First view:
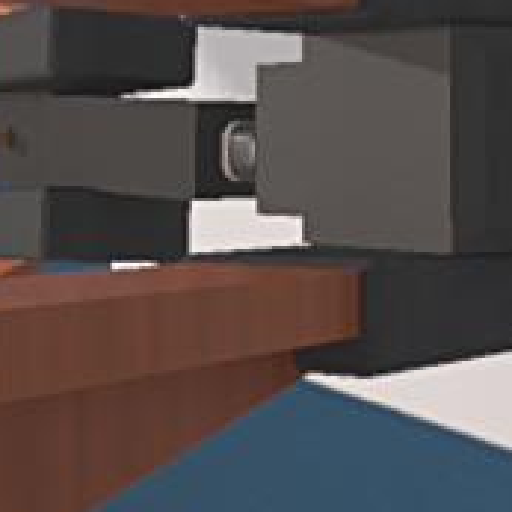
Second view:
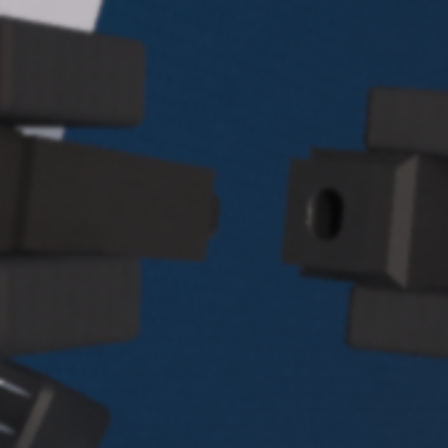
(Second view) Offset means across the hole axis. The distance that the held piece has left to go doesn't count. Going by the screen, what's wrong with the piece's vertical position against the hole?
It's low
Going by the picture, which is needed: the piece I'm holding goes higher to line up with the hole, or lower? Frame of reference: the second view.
higher
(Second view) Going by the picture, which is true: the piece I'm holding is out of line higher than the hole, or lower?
lower
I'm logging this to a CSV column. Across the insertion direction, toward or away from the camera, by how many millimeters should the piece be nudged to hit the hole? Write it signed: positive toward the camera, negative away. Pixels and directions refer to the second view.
5.7
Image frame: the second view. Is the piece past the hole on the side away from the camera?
Yes
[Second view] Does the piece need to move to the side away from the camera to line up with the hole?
No
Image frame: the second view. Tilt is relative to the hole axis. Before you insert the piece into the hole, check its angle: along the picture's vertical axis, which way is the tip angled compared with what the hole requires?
Down
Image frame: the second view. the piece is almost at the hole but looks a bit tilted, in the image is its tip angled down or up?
its tip is angled down.
